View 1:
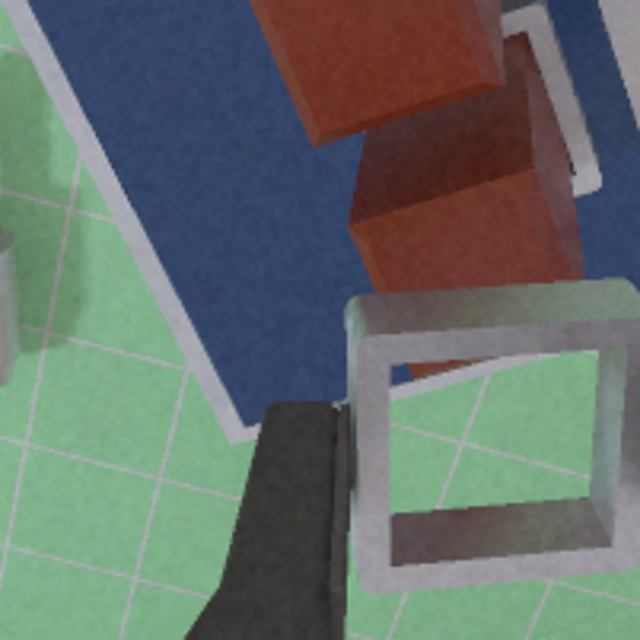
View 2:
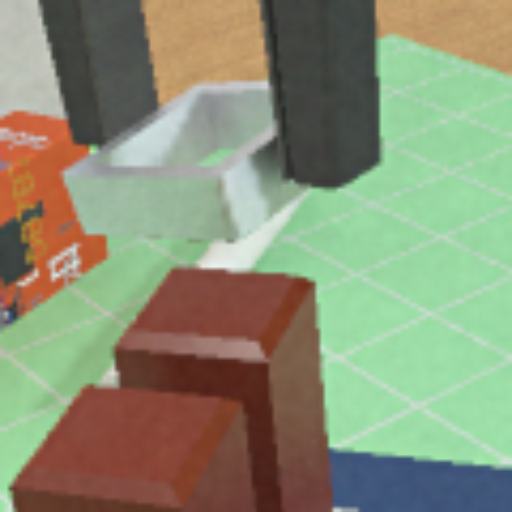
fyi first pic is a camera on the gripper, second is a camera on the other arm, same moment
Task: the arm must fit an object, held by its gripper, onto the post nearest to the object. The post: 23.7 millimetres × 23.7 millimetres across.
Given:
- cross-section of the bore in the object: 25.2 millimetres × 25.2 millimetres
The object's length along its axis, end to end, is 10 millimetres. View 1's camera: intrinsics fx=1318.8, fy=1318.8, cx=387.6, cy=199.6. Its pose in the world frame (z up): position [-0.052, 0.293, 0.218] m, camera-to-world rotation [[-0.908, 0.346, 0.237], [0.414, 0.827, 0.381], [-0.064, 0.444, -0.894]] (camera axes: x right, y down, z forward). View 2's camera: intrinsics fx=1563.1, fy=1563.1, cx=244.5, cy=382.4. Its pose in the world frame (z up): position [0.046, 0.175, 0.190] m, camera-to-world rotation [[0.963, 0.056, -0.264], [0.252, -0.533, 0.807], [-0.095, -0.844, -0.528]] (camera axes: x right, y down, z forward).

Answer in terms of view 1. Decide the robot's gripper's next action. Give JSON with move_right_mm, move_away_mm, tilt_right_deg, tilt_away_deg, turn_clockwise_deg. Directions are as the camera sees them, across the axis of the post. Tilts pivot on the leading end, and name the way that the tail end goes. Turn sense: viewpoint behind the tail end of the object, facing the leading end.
{"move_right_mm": -1.9, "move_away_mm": -7.9, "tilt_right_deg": -12, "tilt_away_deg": 4, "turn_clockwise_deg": -21}
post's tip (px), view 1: [471, 287]
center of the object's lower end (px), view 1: [487, 412]
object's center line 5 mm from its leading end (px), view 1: [497, 436]
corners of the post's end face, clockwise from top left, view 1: [367, 242], [523, 194], [573, 331], [423, 373]
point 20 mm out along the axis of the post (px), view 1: [470, 380]
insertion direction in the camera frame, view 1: [0.06, -0.44, 0.89]
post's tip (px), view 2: [214, 301]
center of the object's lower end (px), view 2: [227, 187]
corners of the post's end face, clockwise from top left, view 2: [176, 266], [297, 274], [257, 341], [128, 329]
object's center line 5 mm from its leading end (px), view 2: [216, 156]
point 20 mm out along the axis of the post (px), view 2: [199, 178]
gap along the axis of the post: 14.8 mm
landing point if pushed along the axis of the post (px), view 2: [237, 276]
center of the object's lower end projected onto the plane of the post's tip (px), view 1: [487, 342]

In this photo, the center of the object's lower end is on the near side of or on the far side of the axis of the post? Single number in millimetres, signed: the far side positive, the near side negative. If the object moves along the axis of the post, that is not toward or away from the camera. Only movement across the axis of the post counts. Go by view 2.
7.2

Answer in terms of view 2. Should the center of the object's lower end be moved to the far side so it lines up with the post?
no
